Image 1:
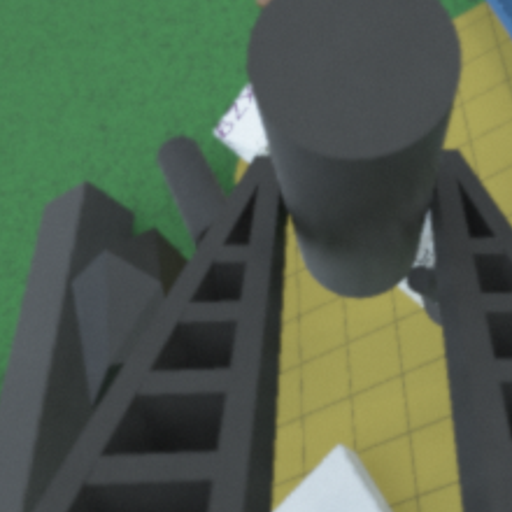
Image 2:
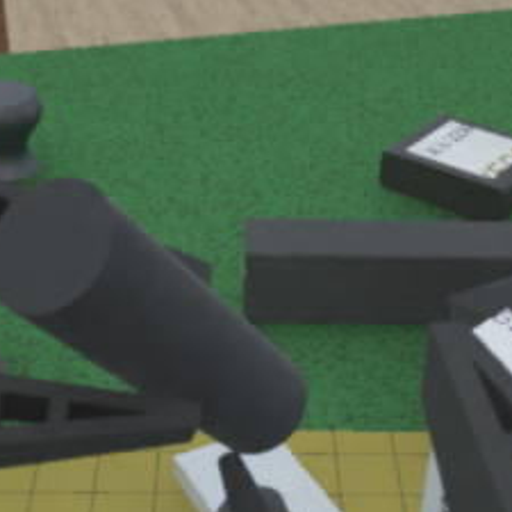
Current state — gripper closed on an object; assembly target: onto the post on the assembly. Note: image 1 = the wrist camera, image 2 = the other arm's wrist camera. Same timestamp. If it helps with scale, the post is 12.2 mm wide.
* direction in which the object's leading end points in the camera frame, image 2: [0.42, 0.34, 0.84]
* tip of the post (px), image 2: (228, 459)
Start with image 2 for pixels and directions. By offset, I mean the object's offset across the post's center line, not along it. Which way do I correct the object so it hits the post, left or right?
left
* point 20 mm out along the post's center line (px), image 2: (185, 349)
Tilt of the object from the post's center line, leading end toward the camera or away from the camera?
away
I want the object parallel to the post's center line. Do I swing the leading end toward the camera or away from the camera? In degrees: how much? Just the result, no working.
30° toward
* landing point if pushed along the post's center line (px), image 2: (269, 434)
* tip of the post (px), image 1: (417, 278)
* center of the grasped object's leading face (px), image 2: (257, 402)
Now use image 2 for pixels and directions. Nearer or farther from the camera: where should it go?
nearer
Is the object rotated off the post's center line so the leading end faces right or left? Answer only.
right
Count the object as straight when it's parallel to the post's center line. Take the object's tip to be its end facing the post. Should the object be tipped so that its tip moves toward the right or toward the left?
Its tip should move toward the left.
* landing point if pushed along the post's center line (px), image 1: (384, 248)
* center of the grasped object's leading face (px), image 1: (359, 239)
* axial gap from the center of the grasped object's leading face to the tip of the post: 6.0 mm
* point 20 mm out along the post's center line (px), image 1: (329, 250)
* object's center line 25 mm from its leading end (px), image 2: (179, 344)
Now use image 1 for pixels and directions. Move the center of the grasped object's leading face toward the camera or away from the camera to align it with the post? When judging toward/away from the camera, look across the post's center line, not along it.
toward
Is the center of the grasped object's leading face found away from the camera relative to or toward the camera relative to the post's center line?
away
